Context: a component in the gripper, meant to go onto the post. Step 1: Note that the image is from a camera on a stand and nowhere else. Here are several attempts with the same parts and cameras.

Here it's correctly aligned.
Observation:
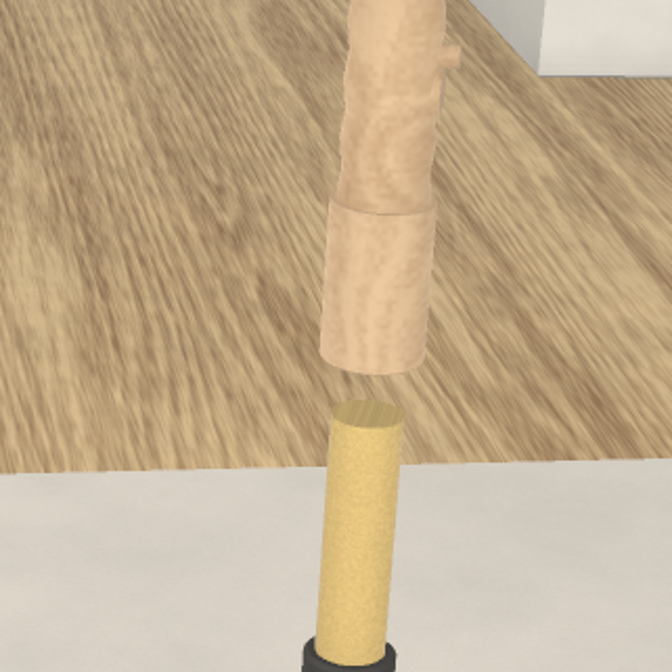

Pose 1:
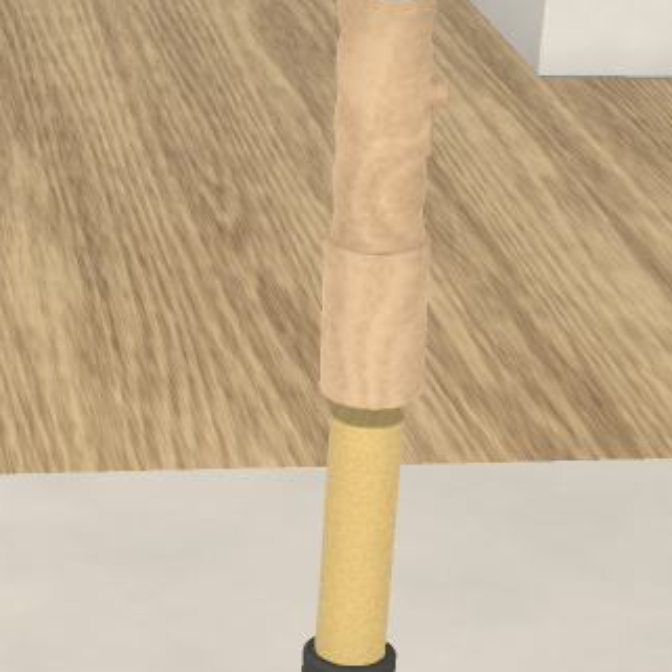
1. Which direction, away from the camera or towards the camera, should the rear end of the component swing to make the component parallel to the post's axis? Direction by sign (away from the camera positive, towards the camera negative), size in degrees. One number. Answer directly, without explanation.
2

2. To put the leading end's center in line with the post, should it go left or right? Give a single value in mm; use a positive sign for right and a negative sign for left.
0

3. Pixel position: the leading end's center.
x=371, y=389

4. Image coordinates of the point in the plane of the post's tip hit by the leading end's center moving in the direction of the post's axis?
x=369, y=407

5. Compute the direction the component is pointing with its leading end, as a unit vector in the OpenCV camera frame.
[-0.03, 0.87, 0.49]

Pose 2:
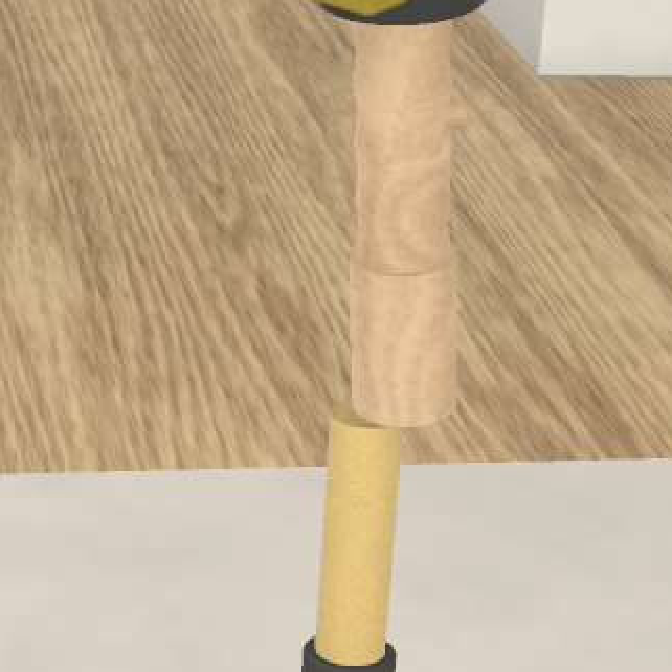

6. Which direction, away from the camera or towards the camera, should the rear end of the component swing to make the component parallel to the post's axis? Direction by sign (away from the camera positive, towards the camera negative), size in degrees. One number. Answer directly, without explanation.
5

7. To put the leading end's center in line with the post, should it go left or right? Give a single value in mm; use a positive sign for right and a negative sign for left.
-5

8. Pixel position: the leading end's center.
x=404, y=404

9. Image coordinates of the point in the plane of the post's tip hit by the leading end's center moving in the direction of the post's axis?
x=403, y=415

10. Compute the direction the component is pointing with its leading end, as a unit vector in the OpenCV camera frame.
[0.02, 0.85, 0.53]
